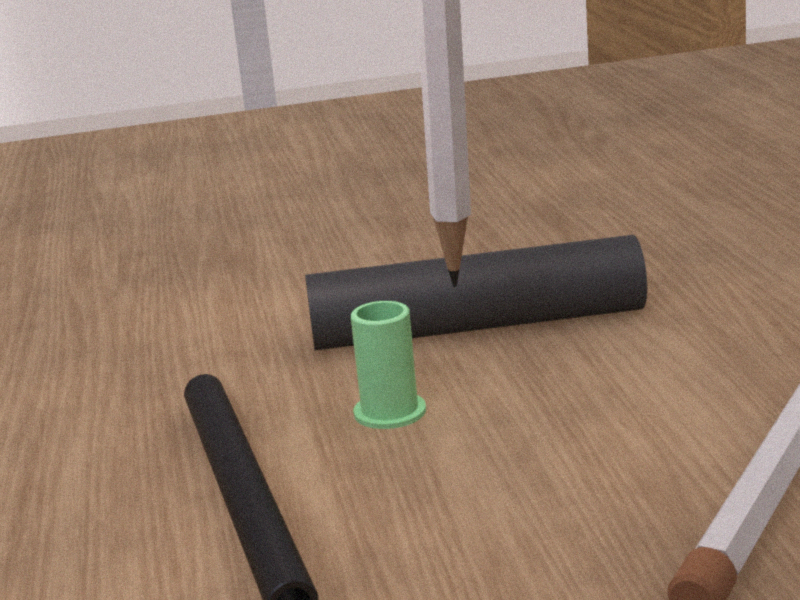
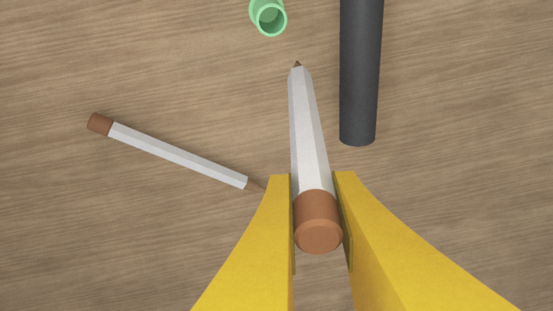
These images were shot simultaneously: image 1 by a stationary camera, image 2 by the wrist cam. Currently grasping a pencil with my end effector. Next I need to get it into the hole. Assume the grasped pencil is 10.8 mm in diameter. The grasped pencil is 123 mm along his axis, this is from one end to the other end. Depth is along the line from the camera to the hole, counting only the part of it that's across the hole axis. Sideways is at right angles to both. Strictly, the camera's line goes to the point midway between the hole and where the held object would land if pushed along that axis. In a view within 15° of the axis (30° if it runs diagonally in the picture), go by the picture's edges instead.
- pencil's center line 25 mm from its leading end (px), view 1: [449, 200]
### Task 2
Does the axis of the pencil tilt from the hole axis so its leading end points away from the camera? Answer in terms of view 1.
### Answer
yes
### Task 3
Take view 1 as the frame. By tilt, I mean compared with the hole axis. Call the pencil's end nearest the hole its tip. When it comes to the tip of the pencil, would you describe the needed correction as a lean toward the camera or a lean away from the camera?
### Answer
Toward
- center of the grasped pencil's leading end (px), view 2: [297, 61]
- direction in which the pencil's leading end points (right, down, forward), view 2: [0.01, -0.53, 0.85]
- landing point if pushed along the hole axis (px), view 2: [297, 61]
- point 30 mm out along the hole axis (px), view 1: [368, 200]
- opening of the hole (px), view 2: [271, 20]
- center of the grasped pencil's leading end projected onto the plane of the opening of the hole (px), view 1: [454, 286]
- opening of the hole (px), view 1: [379, 311]
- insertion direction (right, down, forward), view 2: [-0.11, -0.52, 0.85]
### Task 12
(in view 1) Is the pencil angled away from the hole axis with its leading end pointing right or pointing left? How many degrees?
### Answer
1° left
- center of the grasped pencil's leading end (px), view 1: [454, 285]
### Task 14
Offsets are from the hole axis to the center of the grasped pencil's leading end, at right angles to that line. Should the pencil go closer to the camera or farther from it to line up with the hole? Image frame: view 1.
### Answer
Closer
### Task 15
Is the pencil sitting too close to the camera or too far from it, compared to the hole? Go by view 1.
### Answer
Too far
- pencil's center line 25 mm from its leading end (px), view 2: [299, 79]
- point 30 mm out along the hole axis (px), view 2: [279, 35]
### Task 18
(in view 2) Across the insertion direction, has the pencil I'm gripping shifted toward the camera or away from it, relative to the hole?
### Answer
It has shifted away from the camera.
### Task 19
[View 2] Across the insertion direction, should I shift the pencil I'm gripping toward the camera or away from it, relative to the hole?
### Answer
I should shift it toward the camera.
